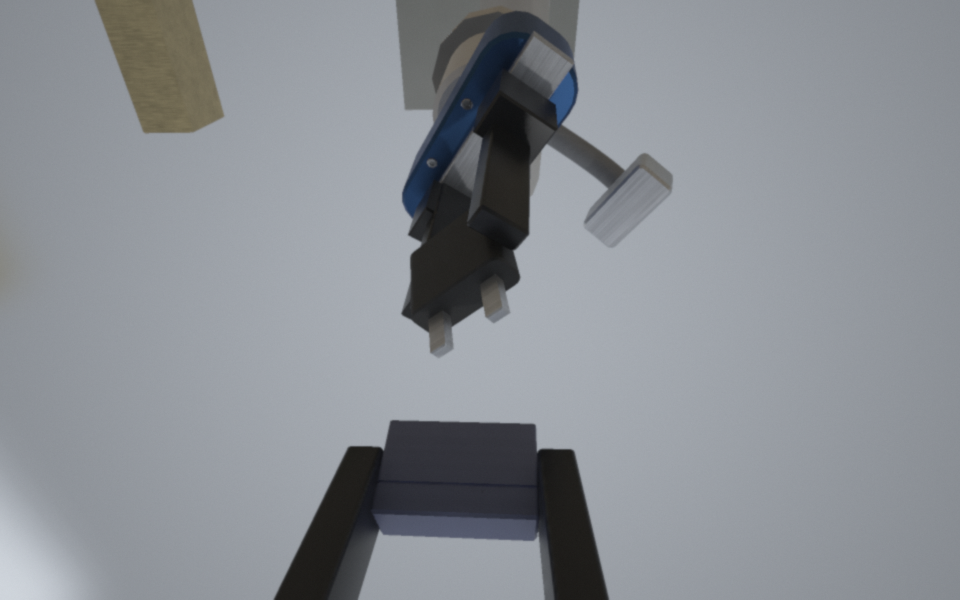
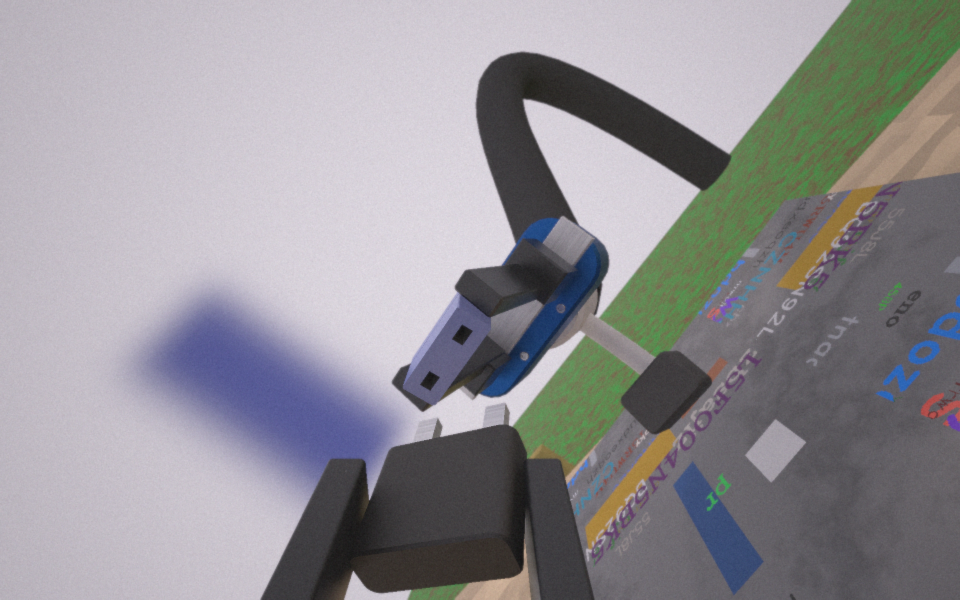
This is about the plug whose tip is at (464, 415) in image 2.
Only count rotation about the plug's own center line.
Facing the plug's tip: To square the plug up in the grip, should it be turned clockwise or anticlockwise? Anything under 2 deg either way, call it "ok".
anticlockwise
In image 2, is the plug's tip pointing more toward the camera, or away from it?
away
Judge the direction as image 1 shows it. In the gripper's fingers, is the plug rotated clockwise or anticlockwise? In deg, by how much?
20 deg clockwise
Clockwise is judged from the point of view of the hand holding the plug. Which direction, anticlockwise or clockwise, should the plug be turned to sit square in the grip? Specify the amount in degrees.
20 deg clockwise
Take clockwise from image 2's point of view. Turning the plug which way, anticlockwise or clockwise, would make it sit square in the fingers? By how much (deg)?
20 deg clockwise
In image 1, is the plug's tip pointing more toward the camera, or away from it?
toward
